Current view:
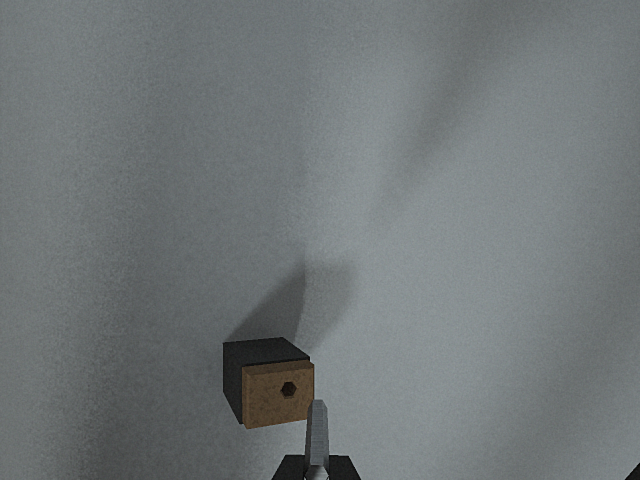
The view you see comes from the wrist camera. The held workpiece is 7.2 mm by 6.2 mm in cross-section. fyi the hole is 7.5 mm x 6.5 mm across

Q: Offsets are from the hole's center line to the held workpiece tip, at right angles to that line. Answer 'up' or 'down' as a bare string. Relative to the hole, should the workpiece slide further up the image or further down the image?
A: down
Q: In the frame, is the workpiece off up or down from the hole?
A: up
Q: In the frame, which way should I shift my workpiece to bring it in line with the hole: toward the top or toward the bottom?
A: bottom
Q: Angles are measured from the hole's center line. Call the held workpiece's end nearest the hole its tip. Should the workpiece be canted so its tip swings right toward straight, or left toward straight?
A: Left
